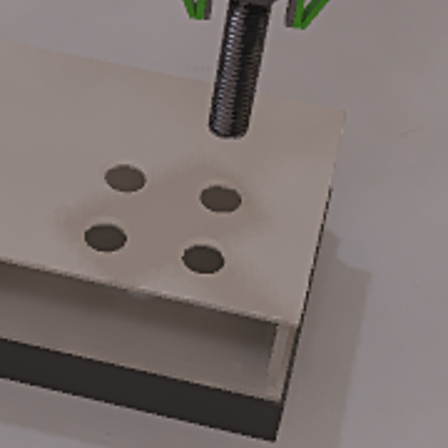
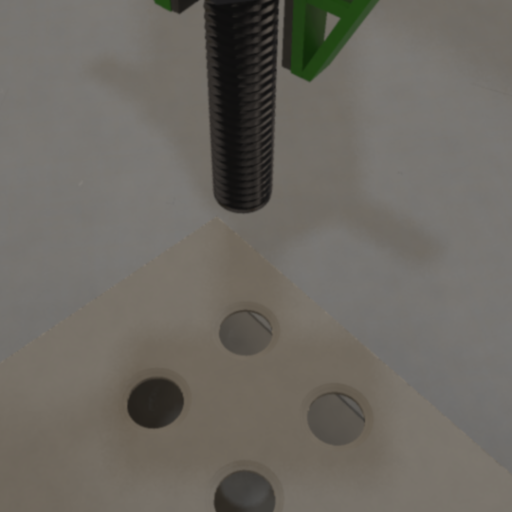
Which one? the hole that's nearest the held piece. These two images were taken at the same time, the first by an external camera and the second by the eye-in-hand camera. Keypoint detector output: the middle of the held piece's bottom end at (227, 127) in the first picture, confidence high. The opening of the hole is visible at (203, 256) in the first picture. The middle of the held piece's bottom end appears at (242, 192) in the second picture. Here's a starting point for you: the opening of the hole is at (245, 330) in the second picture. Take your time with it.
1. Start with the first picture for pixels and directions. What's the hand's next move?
It's lined up and straight, so guide it straight in.
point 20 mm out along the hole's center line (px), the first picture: (214, 200)
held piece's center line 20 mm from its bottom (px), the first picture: (239, 61)
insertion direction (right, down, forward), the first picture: [-0.04, 0.65, 0.76]
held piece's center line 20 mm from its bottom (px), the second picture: (241, 100)
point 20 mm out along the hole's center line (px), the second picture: (245, 274)
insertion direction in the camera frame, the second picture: [-0.01, 0.61, 0.79]
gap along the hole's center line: 43.6 mm
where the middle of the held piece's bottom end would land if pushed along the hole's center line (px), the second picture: (243, 331)
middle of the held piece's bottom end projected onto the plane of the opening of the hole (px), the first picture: (204, 255)
